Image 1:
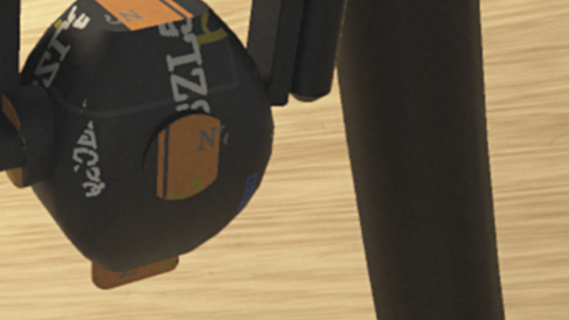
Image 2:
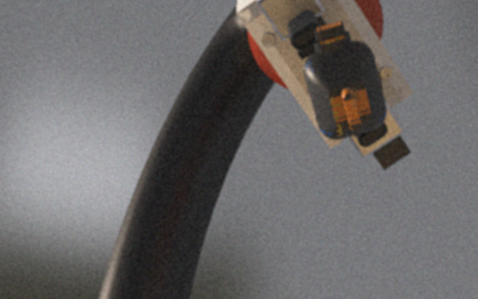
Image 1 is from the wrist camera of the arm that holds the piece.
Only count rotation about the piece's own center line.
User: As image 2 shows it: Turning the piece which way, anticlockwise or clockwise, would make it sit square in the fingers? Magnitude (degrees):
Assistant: 19° anticlockwise
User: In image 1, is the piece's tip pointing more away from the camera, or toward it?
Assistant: away
